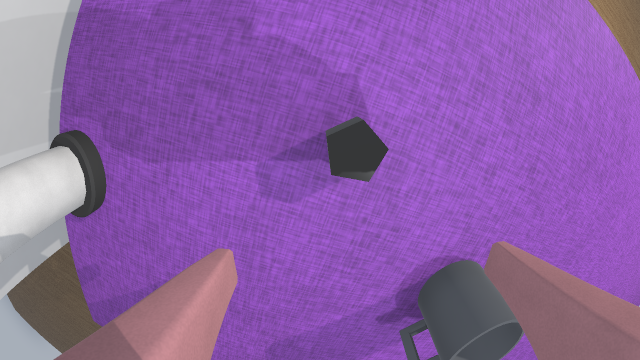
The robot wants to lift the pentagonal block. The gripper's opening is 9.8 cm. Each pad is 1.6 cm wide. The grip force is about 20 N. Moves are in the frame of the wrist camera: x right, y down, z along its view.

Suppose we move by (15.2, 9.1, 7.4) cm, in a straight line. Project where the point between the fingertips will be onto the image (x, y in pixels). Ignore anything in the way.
(513, 317)

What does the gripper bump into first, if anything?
The mug
